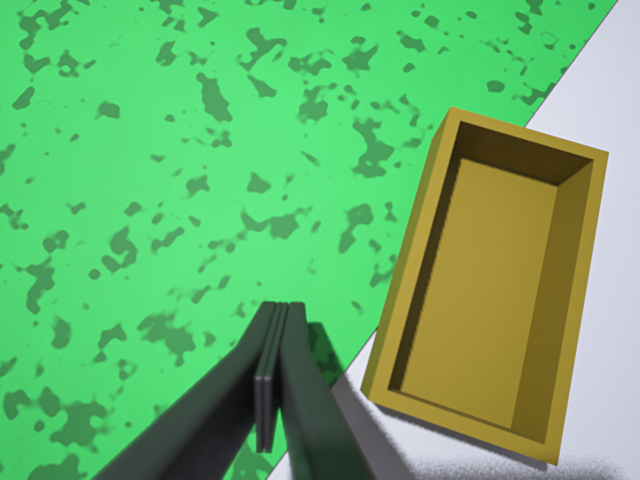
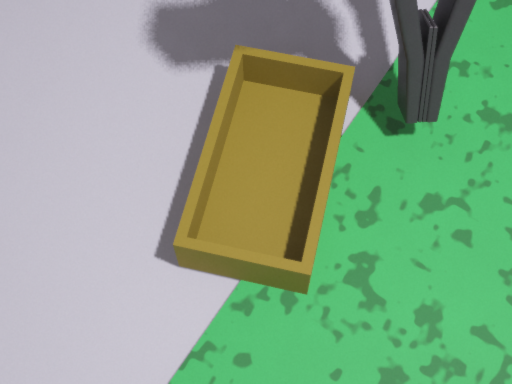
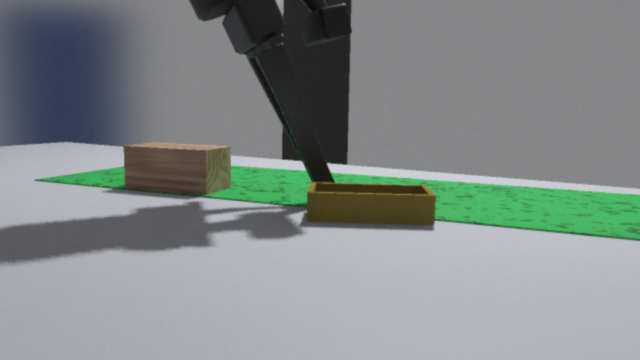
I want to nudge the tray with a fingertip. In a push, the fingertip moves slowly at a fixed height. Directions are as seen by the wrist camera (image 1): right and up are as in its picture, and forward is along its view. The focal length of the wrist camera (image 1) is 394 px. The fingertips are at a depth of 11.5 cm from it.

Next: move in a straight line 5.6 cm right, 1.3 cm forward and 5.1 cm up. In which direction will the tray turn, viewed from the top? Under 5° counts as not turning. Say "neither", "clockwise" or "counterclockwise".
clockwise
